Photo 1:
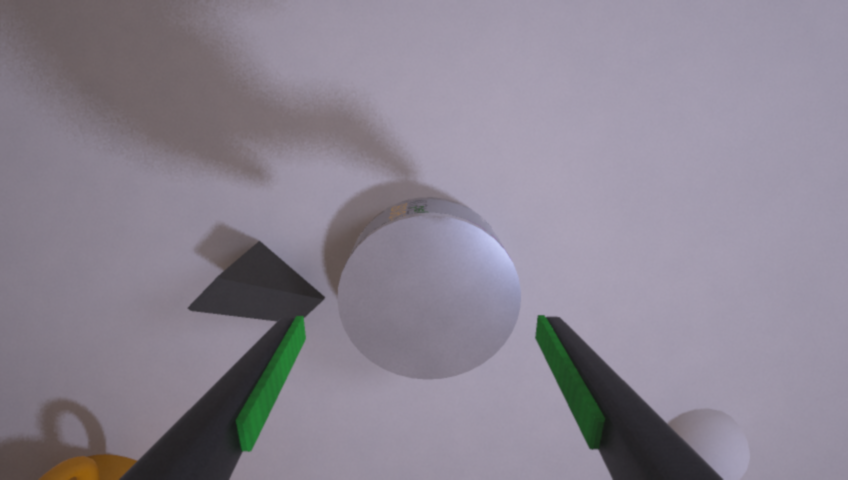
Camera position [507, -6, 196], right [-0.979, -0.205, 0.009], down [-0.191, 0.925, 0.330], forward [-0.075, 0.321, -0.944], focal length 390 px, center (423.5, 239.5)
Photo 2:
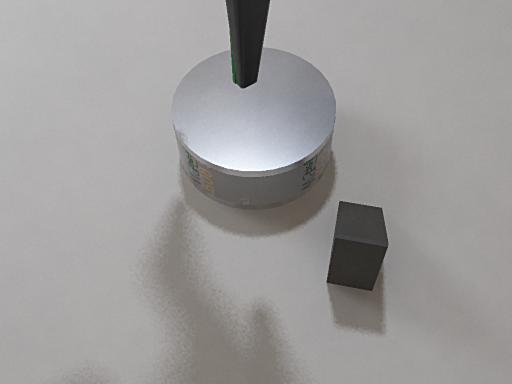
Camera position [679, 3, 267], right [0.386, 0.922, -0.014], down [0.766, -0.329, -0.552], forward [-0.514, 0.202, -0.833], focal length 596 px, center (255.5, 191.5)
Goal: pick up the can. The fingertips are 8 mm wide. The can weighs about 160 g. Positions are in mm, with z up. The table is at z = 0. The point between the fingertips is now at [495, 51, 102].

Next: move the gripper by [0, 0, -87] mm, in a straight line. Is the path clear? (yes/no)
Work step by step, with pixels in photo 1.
Path of the gripper's tip: [420, 326] to [420, 230]
Height above the table: 102 mm to 14 mm
After 67 mm, a finger hits the can at [494, 239].
Answer: no

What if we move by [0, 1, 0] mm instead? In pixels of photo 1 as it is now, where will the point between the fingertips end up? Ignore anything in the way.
[420, 329]

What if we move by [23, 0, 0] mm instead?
[338, 311]

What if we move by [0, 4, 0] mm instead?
[417, 337]

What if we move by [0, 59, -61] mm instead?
[395, 363]

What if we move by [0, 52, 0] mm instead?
[387, 465]

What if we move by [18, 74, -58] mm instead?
[352, 388]

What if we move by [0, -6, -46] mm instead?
[423, 249]
